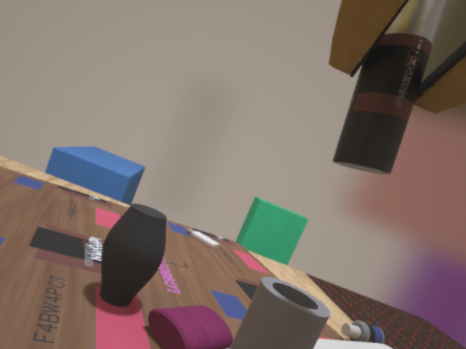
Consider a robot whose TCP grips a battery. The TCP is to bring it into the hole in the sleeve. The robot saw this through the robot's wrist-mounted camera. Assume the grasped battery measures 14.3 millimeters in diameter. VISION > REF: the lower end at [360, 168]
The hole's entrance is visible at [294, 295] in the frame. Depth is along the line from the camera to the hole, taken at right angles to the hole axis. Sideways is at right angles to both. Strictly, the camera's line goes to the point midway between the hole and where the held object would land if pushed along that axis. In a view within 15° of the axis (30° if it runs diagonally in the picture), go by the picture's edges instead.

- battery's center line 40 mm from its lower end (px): [410, 11]
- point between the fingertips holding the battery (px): [382, 83]
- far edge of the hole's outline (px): [297, 290]
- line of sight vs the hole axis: 75 deg
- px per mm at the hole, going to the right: 3.5
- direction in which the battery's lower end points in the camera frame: [-0.25, 0.96, 0.13]
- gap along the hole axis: 41.4 mm
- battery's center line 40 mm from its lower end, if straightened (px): [432, 17]

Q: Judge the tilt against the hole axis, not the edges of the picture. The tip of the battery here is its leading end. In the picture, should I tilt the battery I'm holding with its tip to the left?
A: Yes

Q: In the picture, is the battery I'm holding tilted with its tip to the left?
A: No

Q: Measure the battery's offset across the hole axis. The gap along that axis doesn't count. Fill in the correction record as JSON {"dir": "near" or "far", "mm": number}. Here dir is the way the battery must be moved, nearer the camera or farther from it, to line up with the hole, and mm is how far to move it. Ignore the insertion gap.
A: {"dir": "far", "mm": 9.1}

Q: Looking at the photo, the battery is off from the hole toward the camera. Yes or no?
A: Yes
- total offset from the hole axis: 9.2 mm
